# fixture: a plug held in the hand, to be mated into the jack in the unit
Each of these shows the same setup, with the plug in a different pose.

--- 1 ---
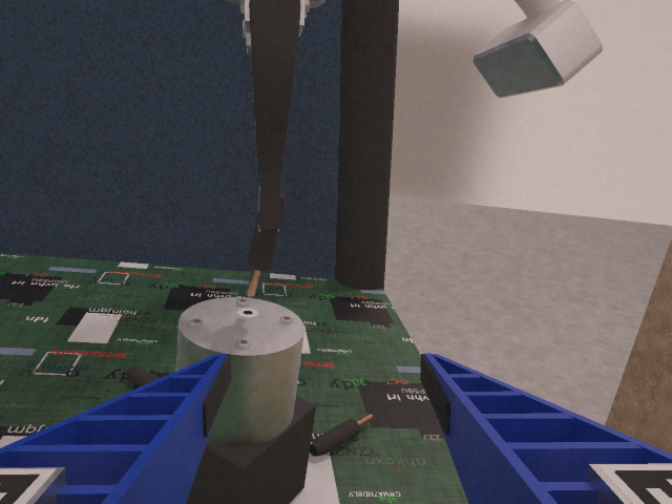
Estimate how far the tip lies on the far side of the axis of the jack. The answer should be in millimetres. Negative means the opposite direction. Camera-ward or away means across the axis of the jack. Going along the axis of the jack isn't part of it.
-4
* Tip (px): (250, 294)
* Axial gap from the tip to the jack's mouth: 11 mm

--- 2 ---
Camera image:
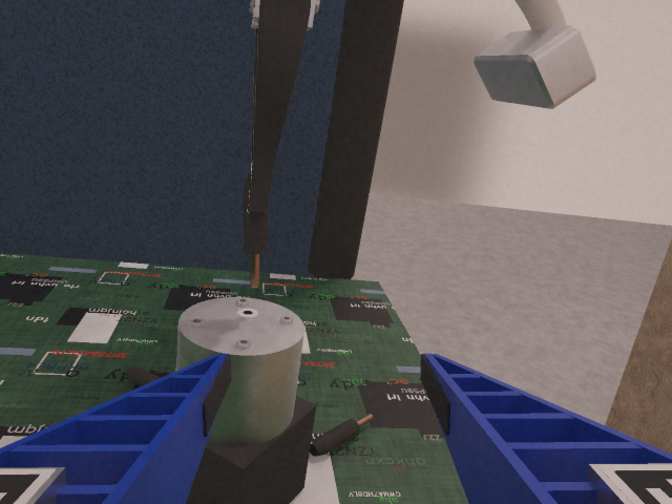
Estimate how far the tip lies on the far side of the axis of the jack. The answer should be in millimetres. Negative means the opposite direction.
-2
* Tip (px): (254, 286)
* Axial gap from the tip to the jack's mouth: 14 mm

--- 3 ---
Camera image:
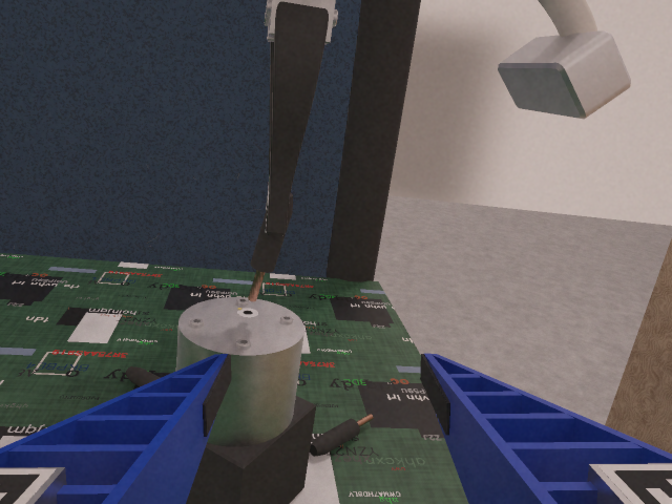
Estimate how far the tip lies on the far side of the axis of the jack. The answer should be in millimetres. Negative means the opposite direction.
-8
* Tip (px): (251, 300)
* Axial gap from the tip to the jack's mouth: 10 mm

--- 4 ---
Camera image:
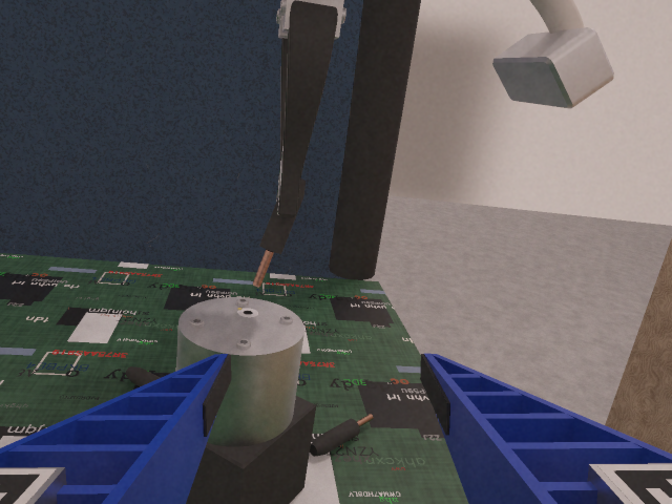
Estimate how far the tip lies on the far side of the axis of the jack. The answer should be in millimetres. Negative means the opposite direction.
-3
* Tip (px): (256, 286)
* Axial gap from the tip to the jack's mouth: 15 mm

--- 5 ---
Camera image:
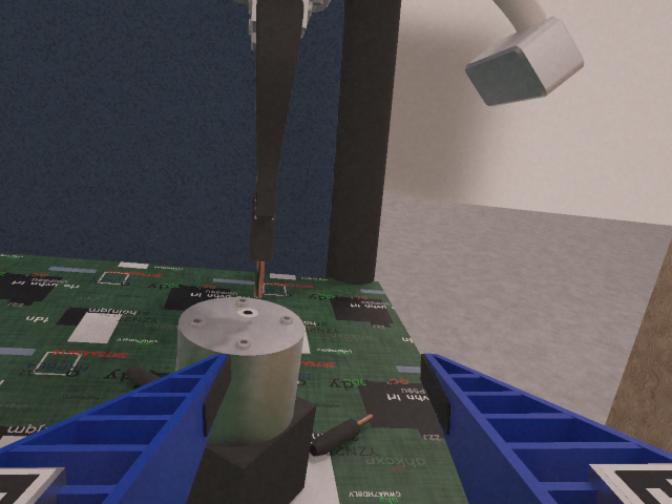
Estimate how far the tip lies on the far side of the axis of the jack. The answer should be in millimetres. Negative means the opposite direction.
-6
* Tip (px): (258, 297)
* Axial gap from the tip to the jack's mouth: 11 mm

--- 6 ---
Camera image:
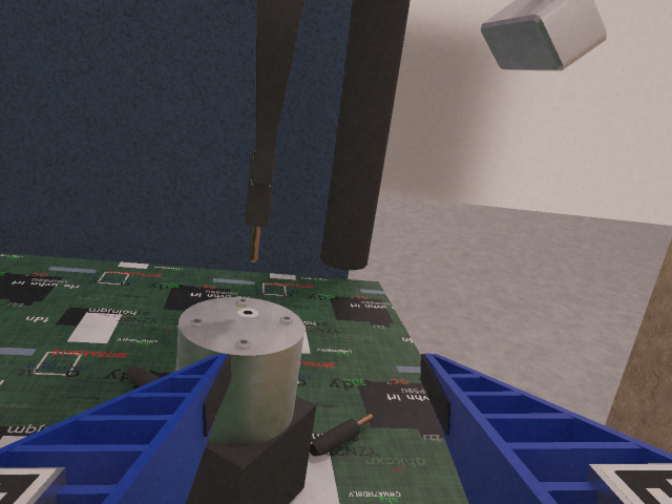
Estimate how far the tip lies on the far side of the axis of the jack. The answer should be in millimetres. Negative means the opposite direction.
0
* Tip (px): (252, 260)
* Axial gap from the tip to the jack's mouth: 26 mm
